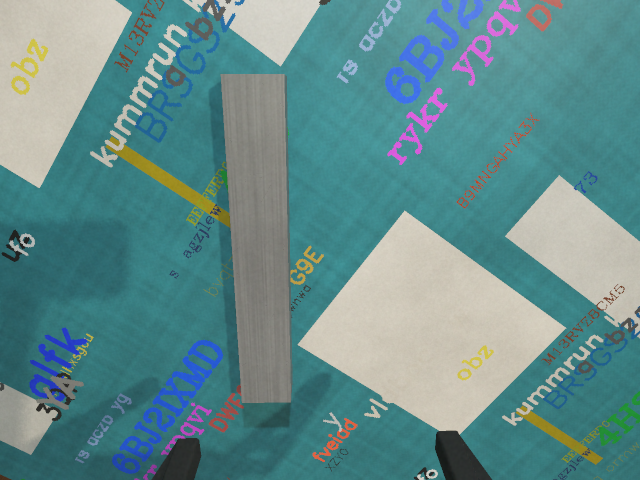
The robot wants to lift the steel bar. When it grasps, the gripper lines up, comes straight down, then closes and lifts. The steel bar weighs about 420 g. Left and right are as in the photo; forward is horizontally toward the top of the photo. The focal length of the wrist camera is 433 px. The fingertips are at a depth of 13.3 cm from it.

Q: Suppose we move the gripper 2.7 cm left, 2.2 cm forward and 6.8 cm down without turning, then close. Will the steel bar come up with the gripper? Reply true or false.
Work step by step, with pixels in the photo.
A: Open fingertips: (172, 288) and (337, 284)
Their height above the table: 0.8 cm
Way in: clear.
The fingers overlap it by 0.8 cm from their tips.
Width at the pads: 2.2 cm
Once gripped, the pads press on it head-on.
Weight: about 420 g
Center of mass: (262, 252), 1.6 cm horizontally from the middle of where it's gripped
The pads can hold that.
Answer: true
